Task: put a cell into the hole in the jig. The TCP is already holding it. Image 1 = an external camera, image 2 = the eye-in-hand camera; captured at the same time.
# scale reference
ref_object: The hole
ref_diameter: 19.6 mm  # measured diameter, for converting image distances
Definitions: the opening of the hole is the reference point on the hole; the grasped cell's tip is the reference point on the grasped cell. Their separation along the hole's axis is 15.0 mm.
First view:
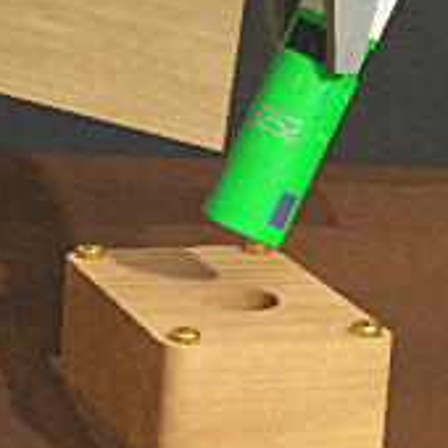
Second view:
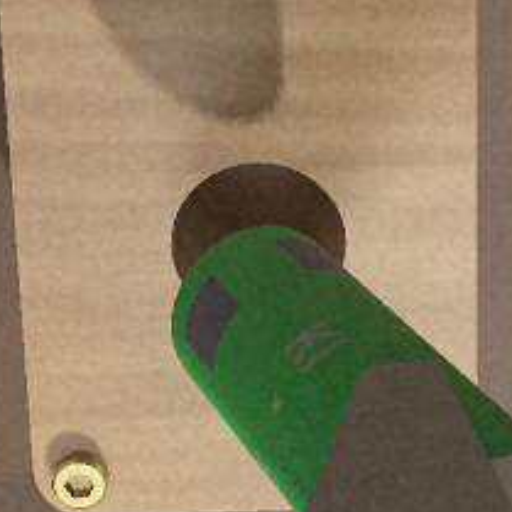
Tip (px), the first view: [239, 231]
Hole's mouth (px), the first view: [234, 298]
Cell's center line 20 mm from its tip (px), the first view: [279, 146]
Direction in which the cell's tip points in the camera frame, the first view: [-0.42, 0.90, 0.09]
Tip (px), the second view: [254, 309]
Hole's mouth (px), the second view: [258, 244]
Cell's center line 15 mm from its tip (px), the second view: [313, 372]
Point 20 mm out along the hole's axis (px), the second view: [253, 334]
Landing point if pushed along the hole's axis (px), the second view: [258, 243]
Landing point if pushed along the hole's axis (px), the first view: [234, 298]
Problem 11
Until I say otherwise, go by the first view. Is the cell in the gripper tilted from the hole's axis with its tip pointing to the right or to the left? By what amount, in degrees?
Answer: 21 degrees left
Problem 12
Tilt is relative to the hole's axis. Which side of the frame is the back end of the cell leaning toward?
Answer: Right
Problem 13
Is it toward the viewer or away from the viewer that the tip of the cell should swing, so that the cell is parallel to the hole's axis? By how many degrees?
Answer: 12 degrees away
